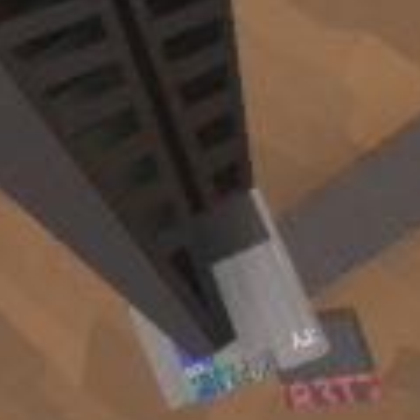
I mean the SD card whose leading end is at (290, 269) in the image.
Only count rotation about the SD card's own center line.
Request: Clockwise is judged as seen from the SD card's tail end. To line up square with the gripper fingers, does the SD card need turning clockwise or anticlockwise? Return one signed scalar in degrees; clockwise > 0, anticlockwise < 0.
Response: 4.9
